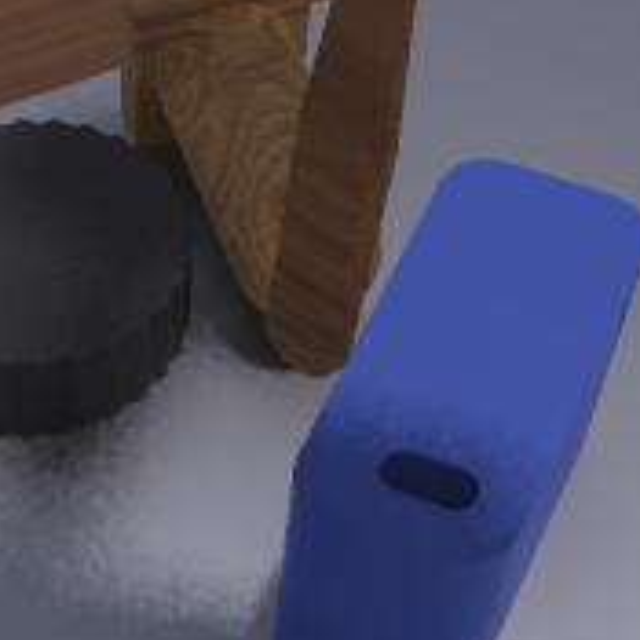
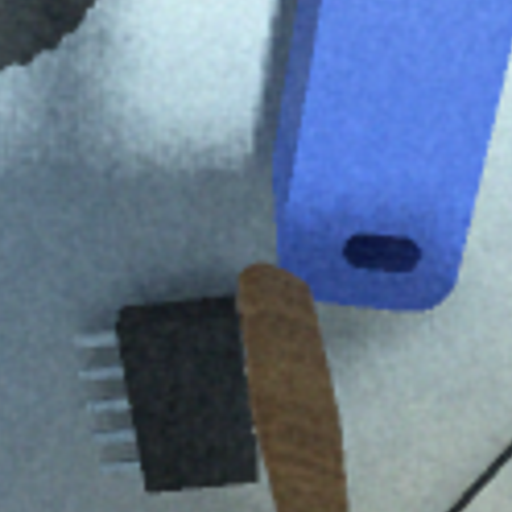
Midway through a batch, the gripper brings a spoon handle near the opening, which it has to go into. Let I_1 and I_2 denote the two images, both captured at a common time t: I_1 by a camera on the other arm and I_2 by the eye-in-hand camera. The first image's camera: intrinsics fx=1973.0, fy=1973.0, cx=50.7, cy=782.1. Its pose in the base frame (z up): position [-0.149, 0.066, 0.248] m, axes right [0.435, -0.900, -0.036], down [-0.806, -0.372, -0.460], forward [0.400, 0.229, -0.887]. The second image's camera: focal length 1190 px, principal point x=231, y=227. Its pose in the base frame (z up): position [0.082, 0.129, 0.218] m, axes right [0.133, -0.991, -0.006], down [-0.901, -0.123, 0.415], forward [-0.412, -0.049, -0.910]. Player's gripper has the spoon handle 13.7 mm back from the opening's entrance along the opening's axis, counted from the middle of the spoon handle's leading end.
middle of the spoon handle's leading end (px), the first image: x=303, y=359
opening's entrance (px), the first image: x=429, y=480
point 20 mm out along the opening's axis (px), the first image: x=452, y=378
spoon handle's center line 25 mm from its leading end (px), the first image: x=331, y=218
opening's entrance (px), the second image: x=382, y=253
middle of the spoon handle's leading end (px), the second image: x=272, y=275
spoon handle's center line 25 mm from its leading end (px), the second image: x=287, y=362
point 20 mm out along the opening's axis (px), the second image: x=397, y=312
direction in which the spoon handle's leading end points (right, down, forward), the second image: [-0.05, -0.43, 0.90]
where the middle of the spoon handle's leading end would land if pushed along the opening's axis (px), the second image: x=270, y=237
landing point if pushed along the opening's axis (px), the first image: x=294, y=429
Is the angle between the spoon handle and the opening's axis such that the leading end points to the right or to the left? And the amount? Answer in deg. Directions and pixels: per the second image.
left, 2.8°
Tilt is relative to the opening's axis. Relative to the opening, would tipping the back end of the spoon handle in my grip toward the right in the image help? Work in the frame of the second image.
No
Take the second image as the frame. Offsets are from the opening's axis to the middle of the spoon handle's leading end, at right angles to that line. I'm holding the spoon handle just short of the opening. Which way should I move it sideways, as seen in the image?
Right.
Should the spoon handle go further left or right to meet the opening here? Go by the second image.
right
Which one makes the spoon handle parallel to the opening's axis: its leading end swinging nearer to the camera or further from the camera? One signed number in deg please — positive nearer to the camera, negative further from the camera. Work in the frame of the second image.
-1.5
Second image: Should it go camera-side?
No.
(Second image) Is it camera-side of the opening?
Yes.
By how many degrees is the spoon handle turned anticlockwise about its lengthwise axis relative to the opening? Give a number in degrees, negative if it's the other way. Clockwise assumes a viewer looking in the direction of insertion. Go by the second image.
-16.1
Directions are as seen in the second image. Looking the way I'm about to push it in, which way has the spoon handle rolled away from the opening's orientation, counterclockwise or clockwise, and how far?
Clockwise, 16.1°.
